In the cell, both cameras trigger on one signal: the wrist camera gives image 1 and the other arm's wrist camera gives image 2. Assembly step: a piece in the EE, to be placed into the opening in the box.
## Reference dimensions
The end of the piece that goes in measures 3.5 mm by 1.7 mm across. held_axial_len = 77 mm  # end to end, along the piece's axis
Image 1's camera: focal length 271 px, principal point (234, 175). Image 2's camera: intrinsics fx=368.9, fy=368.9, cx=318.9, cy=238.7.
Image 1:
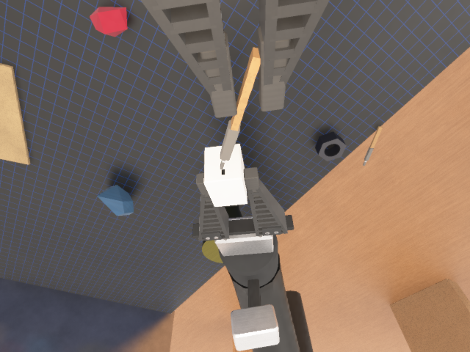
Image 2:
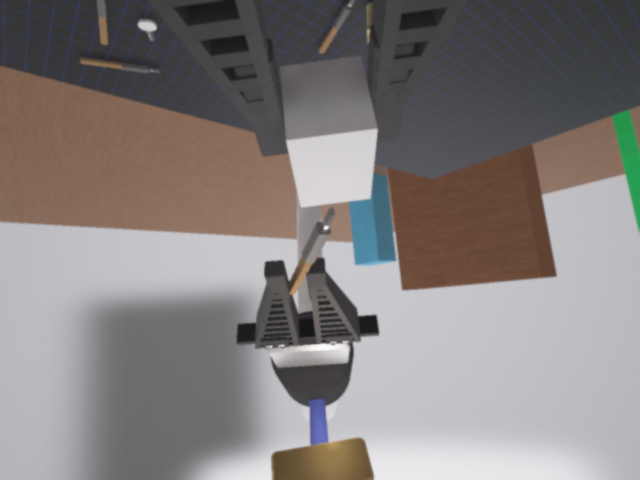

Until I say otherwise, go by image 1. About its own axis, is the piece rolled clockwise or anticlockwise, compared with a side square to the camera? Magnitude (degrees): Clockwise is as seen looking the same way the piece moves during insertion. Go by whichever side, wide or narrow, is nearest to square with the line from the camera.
Can't tell exactly from this view: probably between 20 degrees clockwise and 30 degrees anticlockwise. A closer look or another angle would help.

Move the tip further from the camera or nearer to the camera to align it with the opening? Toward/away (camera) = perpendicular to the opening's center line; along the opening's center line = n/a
further

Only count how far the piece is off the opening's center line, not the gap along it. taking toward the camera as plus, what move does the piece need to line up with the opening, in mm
-3.1 mm

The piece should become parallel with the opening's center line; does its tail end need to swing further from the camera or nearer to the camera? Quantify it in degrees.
8 degrees further

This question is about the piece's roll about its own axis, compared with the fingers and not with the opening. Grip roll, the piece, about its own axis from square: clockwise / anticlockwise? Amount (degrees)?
8 degrees clockwise

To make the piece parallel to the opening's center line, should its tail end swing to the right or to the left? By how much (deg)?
18 degrees left

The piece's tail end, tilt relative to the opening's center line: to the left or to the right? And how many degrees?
18 degrees right

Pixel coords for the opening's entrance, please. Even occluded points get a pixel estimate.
(223, 172)

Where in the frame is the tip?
(221, 167)

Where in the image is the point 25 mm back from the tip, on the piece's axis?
(229, 141)

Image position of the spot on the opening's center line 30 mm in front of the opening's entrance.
(213, 141)

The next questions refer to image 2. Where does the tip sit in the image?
(332, 211)

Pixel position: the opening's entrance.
(331, 189)

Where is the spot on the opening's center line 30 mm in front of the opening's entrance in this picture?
(334, 228)

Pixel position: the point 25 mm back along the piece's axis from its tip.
(315, 243)

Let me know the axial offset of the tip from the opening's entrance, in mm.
10.0

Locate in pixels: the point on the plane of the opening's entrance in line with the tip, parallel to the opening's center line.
(331, 196)

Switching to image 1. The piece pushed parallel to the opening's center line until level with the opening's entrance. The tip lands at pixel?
(224, 176)
